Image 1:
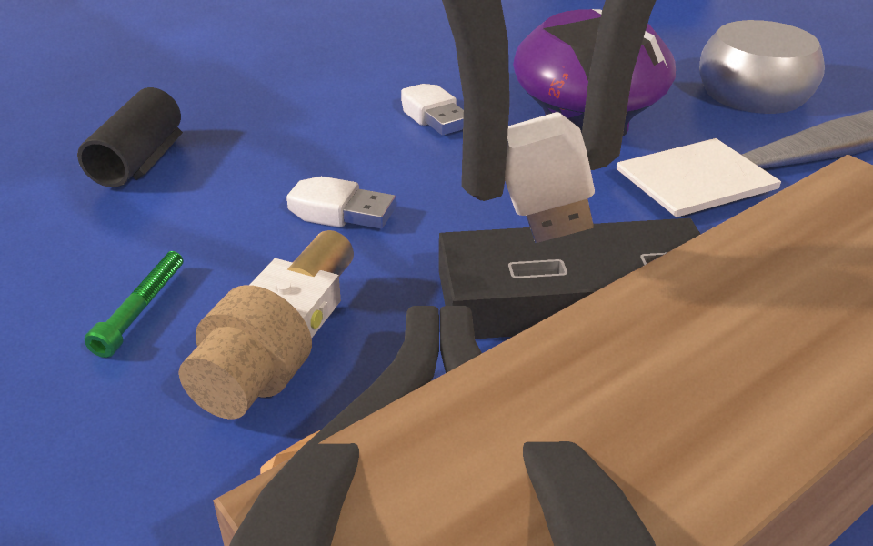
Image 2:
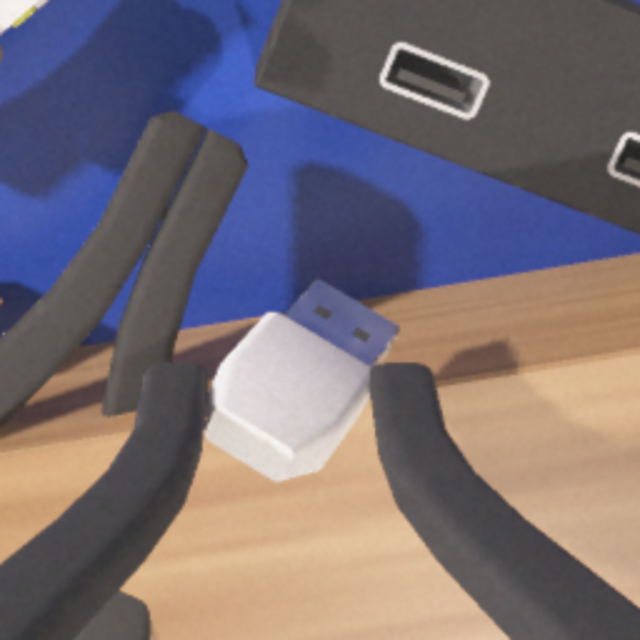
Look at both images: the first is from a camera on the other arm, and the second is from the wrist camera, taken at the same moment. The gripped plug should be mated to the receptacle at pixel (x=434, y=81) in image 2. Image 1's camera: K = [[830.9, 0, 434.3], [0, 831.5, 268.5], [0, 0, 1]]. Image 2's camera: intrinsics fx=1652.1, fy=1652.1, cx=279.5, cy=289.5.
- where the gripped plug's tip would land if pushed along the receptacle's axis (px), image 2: (344, 242)
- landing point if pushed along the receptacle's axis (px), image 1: (549, 338)

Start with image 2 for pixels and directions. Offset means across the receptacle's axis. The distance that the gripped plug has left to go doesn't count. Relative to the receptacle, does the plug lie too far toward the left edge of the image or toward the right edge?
It lies too far toward the left edge.

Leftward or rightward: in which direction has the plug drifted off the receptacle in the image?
Leftward

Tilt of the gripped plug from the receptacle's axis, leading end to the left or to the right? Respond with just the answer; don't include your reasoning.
right
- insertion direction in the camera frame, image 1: [-0.01, 0.80, 0.60]
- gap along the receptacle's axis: 29.8 mm
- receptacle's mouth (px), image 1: (537, 268)
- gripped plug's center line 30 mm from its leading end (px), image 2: (248, 444)
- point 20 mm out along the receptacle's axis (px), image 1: (544, 200)

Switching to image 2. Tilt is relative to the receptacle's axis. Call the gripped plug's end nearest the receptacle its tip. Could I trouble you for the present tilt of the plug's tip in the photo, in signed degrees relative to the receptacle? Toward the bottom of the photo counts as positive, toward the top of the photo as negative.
-10°
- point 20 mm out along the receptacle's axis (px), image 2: (448, 114)

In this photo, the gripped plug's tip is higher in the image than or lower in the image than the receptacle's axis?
lower

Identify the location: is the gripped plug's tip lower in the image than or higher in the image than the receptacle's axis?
lower
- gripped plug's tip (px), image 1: (562, 227)
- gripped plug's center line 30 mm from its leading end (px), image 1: (535, 130)

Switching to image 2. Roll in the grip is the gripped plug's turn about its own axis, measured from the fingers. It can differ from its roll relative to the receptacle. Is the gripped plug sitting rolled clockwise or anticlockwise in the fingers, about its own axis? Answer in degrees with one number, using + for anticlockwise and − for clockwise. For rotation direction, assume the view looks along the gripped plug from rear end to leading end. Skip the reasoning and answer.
-21

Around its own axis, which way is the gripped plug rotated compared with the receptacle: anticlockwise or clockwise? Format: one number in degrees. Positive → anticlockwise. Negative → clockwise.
-2

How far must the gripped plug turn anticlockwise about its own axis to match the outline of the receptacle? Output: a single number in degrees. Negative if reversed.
2
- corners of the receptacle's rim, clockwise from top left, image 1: (510, 264), (560, 261), (565, 273), (514, 276)
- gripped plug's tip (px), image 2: (353, 315)
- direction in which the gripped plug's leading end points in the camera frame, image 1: [0.28, 0.51, 0.81]
